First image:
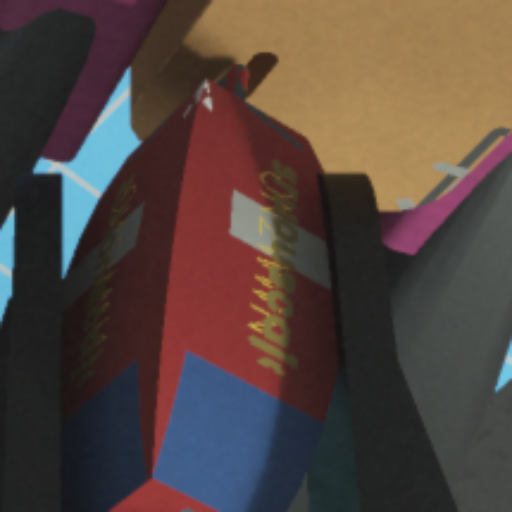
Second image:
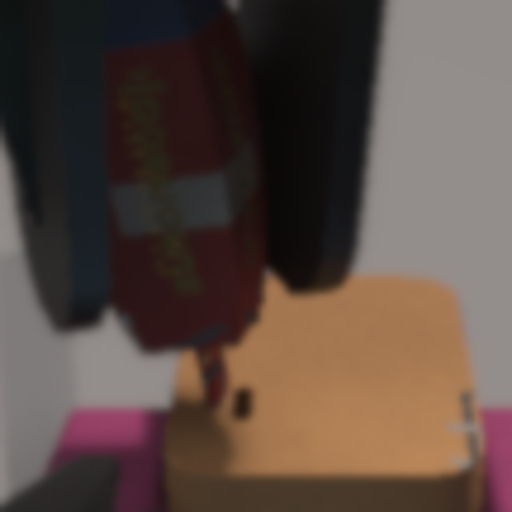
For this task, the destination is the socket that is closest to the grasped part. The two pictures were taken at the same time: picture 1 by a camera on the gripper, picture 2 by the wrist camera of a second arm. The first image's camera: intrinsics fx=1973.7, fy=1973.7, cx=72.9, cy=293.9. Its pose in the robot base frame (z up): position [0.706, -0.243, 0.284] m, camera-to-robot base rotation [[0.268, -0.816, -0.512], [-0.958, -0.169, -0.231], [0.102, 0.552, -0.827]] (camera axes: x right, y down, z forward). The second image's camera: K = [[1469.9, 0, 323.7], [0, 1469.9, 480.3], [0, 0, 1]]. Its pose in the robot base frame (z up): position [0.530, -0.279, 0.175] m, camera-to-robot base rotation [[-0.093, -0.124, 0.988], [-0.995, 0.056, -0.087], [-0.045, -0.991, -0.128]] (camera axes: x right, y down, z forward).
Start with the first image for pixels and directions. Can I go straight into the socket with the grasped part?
Not yet. Swing the grasped part's rear end 6° right and 10° to the far side, pivoting on its leading end. Roll it 9° counterclockwise, as seen from its rear end. Shift the grasped part 2 mm right. Then guide it straight in.

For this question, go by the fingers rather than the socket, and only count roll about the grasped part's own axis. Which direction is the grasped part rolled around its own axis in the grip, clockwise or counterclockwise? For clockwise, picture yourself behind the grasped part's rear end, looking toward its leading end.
clockwise

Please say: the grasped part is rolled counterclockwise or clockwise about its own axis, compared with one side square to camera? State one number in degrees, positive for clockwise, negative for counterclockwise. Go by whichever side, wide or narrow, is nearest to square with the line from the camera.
31

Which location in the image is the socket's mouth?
(251, 76)

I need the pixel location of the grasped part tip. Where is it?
(224, 85)

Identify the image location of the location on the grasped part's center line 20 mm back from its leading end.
(195, 306)

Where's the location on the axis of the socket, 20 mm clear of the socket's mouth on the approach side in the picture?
(259, 328)

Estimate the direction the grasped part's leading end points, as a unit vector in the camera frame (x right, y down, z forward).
[0.14, -0.75, 0.65]

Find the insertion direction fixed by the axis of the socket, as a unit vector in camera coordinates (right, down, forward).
[0.02, -0.85, 0.52]

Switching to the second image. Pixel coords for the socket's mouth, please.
(242, 403)

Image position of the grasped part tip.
(219, 397)

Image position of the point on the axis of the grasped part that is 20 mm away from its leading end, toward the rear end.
(167, 160)

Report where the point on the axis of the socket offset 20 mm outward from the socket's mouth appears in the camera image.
(234, 175)

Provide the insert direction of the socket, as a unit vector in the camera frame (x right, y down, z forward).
[0.00, 0.84, 0.54]

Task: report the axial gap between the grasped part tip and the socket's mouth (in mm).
1

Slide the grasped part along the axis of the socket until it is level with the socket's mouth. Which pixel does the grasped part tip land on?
(219, 407)

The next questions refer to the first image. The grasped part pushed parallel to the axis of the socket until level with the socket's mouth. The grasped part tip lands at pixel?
(223, 74)
